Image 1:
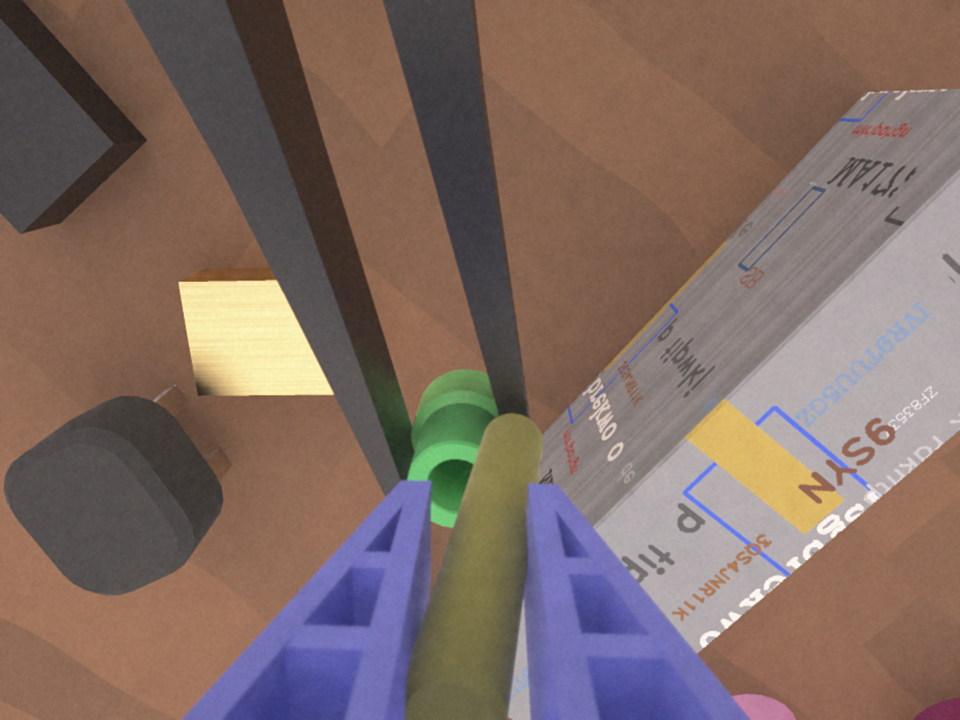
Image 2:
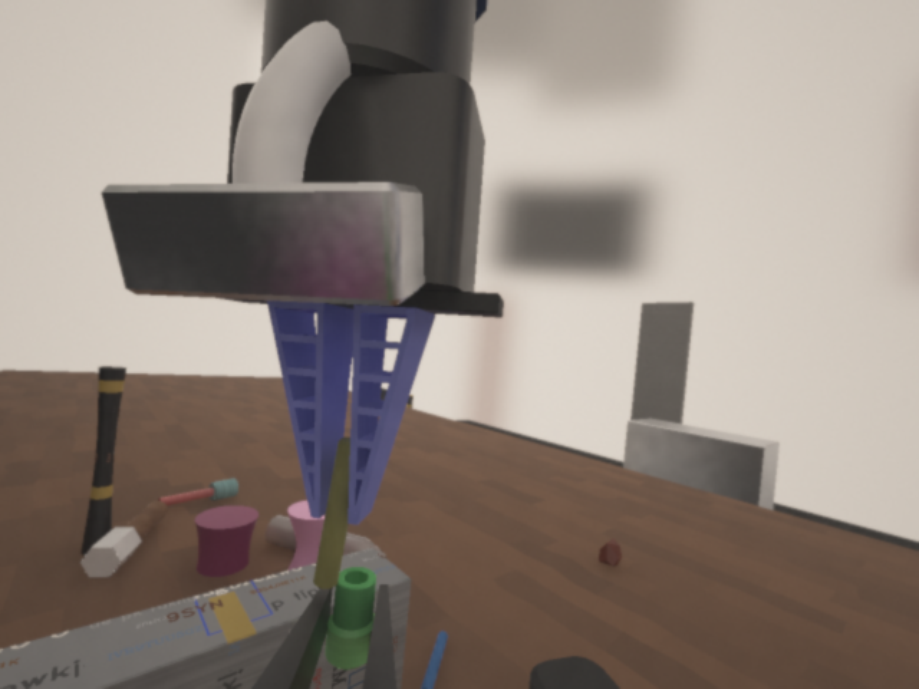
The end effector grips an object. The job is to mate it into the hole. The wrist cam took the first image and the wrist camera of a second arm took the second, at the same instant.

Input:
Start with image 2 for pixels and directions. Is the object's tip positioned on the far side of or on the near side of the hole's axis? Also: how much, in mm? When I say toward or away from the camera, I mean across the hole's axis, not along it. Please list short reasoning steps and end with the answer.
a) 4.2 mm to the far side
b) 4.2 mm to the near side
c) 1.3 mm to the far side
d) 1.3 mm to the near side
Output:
Image 2: tip at (325, 583), hole at (356, 576)
Image 1: tip at (513, 439), hole at (456, 486)
Let g be the gap along the axis, d the offset away from image 2's camera, and s the offset to the right in image 2
s ≈ -10.4 mm
In image 2 it looks -1.9 mm out along the axis: 0.86 g + 0.5 d + 0.02 s = -1.9
In image 1 it looks 7.0 mm across the axis (right is positive): 0.49 d - 0.87 s = 7.0
Solving: g = 0.5 mm, d = -4.2 mm
Answer: b
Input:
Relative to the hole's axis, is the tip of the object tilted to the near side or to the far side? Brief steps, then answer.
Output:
Tip at (325, 583)
30 mm back along its center line: (340, 498)
If it were straight, that would be at (332, 496)
The difference has a component of 1.7 px to the near side
At about 1.15 px/mm, that's 1.7 / 1.15 = 1.5 mm
Its back end leans asin(1.5 / 30) = 3° that way, so its tip points to the far side
Answer: Far side
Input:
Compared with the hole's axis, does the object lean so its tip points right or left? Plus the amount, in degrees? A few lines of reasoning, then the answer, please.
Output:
Tip at (325, 583)
30 mm back along its center line: (340, 498)
If it were straight, that would be at (332, 496)
The difference has a component of 8.1 px right
At about 3.05 px/mm, that's 8.1 / 3.05 = 2.7 mm
Its back end leans asin(2.7 / 30) = 5° that way, so its tip points left
Answer: 5° left
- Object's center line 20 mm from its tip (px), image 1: (497, 510)
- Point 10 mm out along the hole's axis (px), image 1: (450, 523)
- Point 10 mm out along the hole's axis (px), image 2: (359, 549)
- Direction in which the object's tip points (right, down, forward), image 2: [-0.19, 0.98, 0.06]
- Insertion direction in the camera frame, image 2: [-0.09, 1.00, 0.03]
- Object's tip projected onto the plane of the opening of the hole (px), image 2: (325, 584)
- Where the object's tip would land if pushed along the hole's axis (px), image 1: (513, 437)
